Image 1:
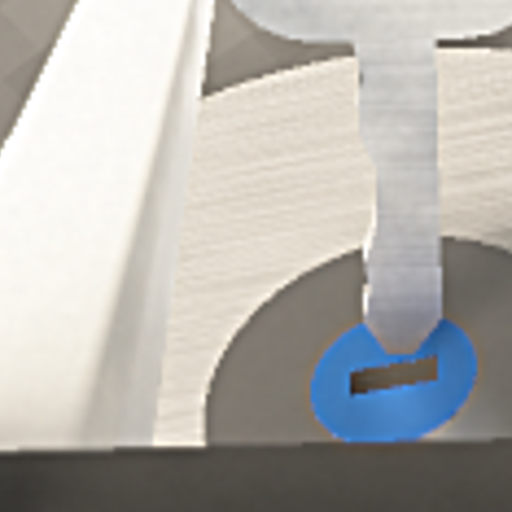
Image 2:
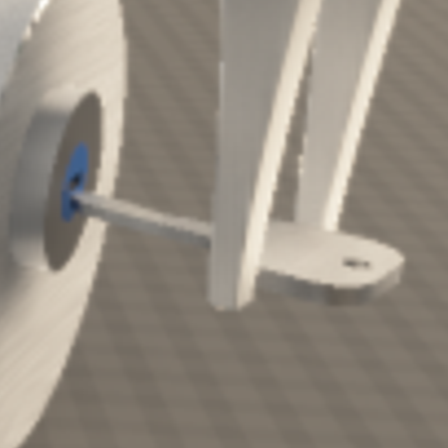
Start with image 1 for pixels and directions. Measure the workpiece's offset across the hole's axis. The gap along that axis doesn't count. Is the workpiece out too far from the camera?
Yes
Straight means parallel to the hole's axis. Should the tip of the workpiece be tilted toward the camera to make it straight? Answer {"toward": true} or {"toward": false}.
{"toward": true}
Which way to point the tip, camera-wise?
Toward the camera.
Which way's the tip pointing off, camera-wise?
Away from the camera.
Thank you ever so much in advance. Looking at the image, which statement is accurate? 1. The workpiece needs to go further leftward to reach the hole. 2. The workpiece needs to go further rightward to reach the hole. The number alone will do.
1
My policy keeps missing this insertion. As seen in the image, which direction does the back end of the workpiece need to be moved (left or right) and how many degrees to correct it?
Left, 10.4 degrees
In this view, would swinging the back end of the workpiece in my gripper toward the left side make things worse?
No
